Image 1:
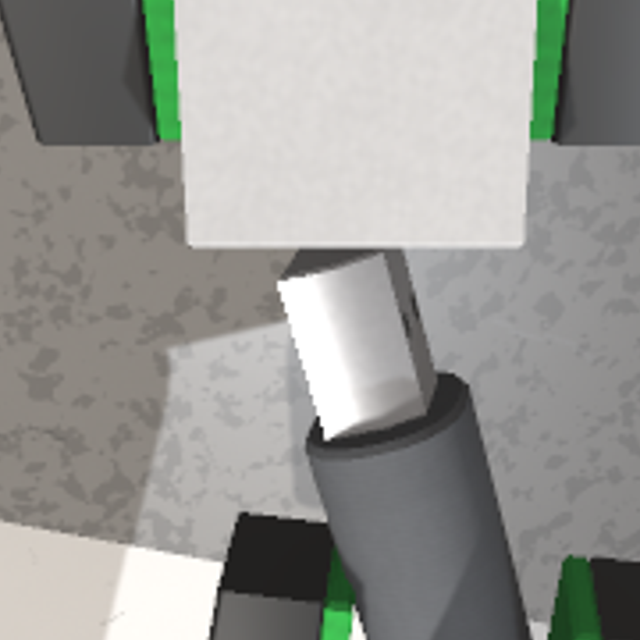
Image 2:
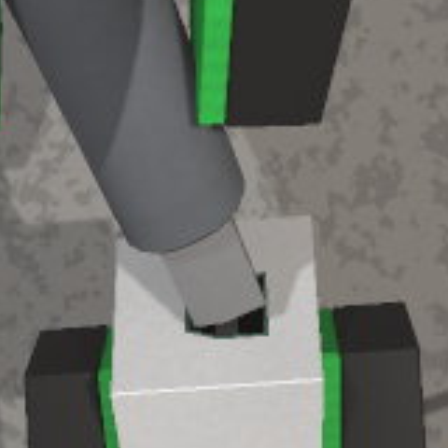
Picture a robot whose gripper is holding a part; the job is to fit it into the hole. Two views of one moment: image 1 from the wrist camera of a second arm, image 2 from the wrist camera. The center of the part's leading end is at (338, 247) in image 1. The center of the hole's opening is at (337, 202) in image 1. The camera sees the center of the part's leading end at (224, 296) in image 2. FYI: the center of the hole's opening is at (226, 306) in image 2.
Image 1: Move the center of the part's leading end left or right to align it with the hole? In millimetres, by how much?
0.1 mm left
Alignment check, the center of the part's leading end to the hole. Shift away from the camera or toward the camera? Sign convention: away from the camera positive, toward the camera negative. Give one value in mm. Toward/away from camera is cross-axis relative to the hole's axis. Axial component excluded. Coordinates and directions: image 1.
1.3
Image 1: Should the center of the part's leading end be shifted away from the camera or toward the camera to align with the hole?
Away
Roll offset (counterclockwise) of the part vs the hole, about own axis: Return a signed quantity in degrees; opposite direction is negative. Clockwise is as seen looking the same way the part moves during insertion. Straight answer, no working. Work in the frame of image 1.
11
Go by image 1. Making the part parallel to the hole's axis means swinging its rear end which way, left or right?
Left
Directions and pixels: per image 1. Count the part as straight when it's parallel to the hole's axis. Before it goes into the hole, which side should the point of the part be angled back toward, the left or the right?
It should be angled back toward the right.
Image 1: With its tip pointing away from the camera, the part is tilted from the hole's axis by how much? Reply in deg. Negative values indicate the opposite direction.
-1
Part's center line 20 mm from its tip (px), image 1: (412, 507)
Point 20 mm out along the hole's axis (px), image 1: (339, 479)
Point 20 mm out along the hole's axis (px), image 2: (215, 139)
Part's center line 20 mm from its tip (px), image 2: (151, 134)
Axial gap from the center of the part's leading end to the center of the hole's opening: 2.6 mm
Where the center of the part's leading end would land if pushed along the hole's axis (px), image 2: (225, 315)
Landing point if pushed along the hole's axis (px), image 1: (338, 207)
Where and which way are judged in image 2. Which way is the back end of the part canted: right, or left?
It's canted left.
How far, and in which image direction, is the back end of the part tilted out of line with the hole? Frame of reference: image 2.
16° to the left
